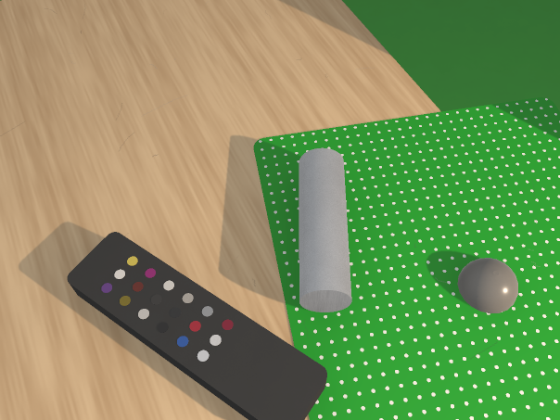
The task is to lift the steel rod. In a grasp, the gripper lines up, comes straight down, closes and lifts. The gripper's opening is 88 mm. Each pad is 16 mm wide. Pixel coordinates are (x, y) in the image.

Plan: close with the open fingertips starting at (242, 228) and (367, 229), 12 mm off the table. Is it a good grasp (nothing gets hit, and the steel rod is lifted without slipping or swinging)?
Yes
